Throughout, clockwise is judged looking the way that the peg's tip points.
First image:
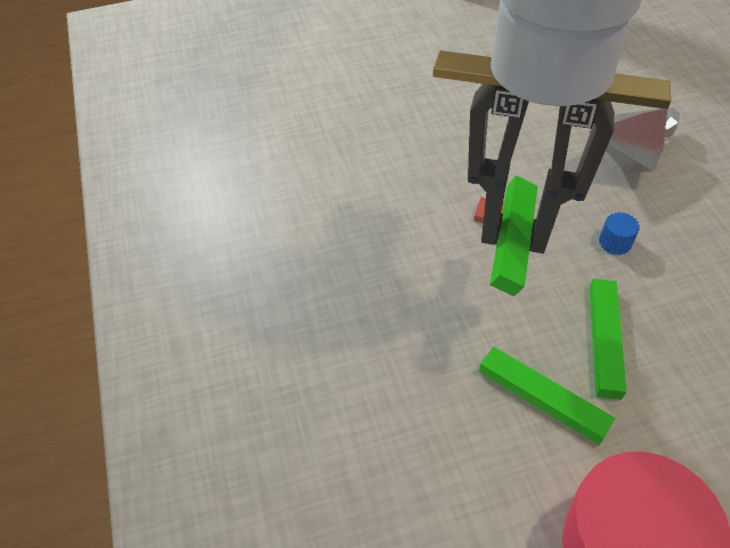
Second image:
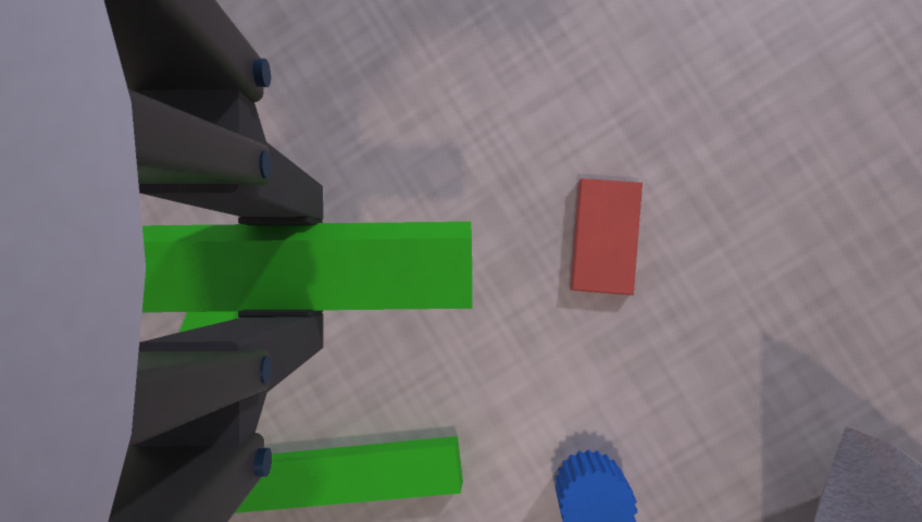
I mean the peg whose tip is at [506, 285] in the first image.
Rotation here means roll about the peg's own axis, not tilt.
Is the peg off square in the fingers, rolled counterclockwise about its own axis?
yes
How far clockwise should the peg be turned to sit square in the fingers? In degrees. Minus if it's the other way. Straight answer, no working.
23
